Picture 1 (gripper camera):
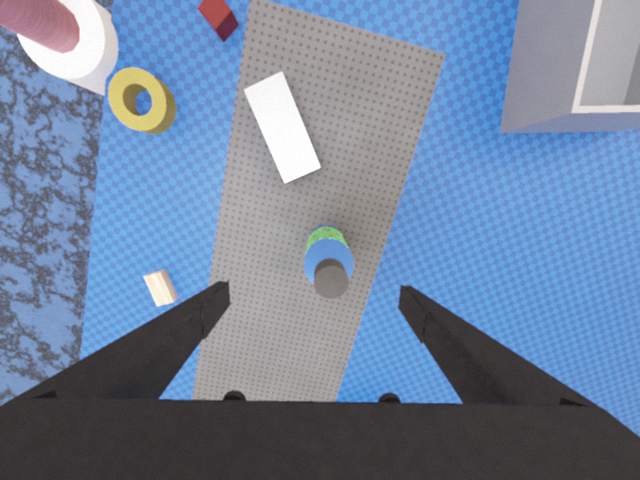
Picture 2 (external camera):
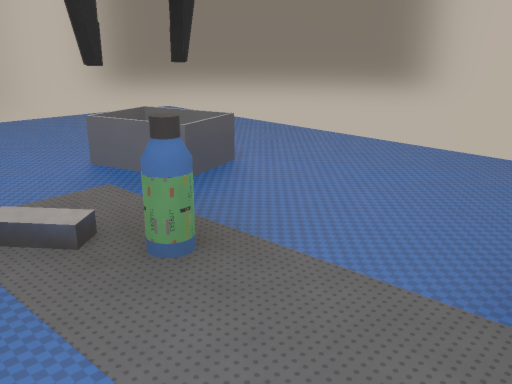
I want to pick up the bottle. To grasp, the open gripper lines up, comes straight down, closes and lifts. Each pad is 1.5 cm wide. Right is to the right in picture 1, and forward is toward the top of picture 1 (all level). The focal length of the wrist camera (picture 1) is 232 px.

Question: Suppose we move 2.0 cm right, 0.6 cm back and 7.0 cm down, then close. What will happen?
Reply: It's held firmly, and lifts cleanly.

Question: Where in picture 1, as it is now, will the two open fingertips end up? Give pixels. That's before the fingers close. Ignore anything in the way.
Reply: (281, 263) and (394, 265)
